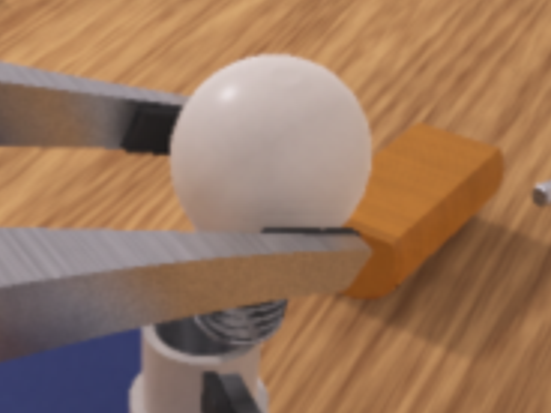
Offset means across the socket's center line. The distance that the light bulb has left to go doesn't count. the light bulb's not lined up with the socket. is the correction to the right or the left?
to the left

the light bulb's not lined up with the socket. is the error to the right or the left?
to the right

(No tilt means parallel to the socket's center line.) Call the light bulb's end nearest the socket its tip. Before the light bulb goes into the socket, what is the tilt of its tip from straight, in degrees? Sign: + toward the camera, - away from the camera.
-9.9°

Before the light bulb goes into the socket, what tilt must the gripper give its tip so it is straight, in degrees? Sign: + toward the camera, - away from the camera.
+9.9°

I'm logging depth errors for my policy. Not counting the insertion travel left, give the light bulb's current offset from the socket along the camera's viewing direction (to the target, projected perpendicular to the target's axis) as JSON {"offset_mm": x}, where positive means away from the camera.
{"offset_mm": -1}

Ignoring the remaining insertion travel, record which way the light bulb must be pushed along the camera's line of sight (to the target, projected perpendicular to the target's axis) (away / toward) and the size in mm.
Away, 1 mm

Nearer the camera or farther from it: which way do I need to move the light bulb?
Farther from it.

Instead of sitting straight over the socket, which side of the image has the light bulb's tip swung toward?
Left

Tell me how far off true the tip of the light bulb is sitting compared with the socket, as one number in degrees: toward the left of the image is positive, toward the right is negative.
4.8°

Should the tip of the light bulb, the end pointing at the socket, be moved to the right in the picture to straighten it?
Yes
